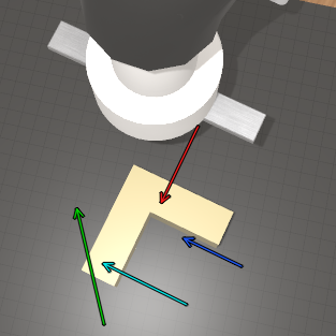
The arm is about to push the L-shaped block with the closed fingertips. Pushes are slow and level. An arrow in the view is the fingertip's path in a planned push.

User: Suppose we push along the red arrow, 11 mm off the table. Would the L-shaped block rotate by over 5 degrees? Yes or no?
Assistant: No
